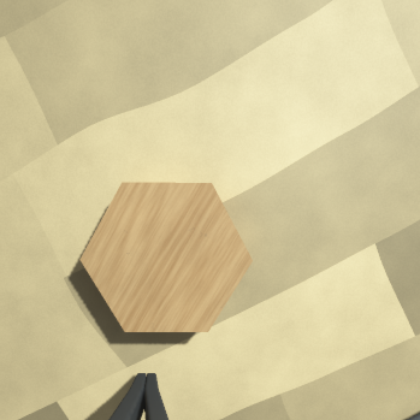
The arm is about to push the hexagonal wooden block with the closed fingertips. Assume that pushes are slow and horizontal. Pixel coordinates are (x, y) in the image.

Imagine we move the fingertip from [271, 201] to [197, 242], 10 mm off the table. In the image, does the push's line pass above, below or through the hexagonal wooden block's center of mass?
Through it

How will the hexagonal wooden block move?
It slides along with almost no turn.
